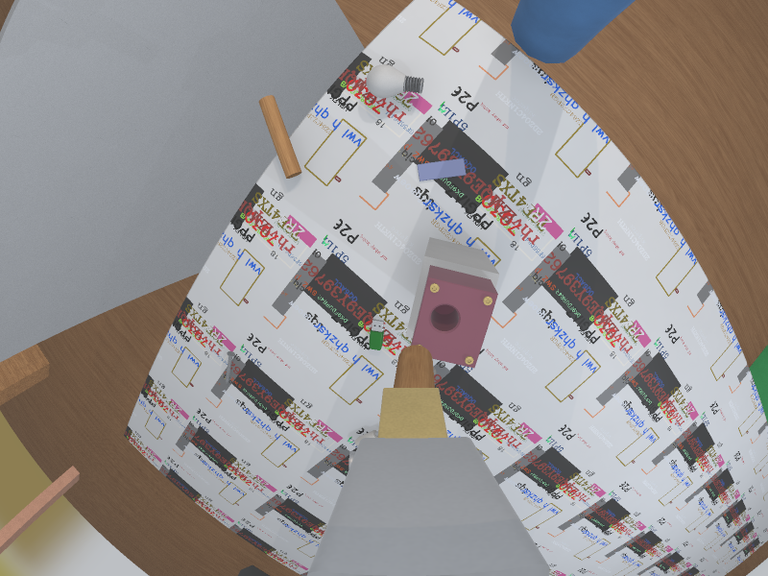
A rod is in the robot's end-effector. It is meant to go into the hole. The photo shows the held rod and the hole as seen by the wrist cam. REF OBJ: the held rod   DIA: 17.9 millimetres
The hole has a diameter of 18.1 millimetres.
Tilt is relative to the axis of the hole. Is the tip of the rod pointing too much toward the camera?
No

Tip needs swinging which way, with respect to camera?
Toward the camera.

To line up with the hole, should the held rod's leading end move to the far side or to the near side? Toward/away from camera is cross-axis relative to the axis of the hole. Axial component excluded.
Near side

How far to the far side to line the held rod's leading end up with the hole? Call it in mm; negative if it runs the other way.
-6

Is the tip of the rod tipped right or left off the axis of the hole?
Left

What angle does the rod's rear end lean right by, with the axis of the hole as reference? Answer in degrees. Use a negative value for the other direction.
3
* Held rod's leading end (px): (415, 361)
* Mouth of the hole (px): (444, 318)
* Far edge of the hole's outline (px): (443, 331)
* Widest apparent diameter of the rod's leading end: 35 px
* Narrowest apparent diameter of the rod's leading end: 32 px
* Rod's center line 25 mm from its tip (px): (414, 381)
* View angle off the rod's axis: 22°
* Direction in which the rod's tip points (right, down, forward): [0.08, -0.17, 0.98]
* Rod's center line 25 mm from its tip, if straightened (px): (410, 386)
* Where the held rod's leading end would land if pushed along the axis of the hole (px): (421, 326)
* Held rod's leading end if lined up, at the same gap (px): (444, 352)
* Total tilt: 6°
